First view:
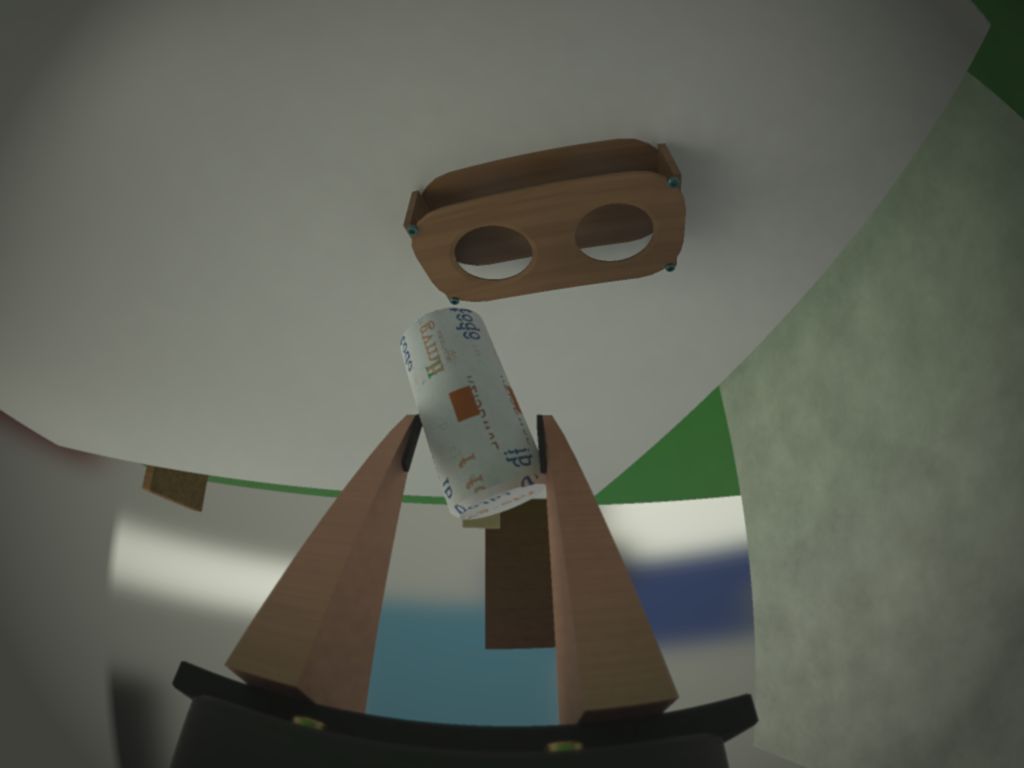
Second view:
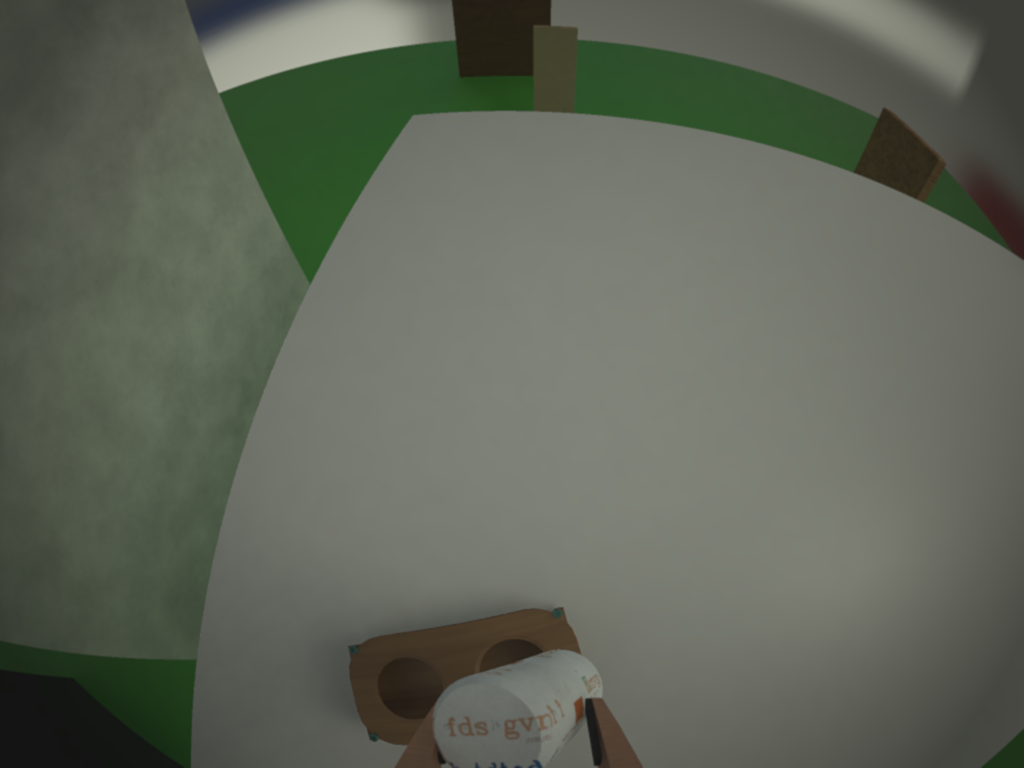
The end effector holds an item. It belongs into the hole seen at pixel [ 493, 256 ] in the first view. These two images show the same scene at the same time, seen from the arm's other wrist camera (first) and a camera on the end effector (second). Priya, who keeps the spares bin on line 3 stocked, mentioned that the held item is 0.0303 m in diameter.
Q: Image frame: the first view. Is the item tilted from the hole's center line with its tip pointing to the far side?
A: yes

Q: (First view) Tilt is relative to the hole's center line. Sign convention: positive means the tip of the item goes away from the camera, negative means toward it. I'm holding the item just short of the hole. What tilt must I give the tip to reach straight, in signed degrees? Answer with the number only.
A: -3

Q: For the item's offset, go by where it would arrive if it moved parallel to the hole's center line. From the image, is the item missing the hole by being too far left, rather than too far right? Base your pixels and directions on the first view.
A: Yes

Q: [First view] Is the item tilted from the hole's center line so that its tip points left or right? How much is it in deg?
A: 20° left

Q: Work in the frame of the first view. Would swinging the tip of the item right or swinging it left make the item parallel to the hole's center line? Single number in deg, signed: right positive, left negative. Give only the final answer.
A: +20

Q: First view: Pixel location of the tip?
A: [441, 333]

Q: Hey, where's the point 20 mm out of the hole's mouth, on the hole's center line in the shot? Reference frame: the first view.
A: [492, 294]

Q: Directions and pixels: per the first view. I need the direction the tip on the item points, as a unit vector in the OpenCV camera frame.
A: [-0.35, -0.83, 0.44]

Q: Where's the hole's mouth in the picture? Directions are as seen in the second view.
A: [514, 671]

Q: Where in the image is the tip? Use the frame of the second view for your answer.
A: [561, 688]

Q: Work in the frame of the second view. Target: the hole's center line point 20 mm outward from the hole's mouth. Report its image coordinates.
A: [513, 679]

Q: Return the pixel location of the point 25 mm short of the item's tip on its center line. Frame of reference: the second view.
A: [539, 703]

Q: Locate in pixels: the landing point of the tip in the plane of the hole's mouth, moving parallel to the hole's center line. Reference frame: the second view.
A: [554, 672]

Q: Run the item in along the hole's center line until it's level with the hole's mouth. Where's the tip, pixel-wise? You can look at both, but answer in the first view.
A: [449, 256]
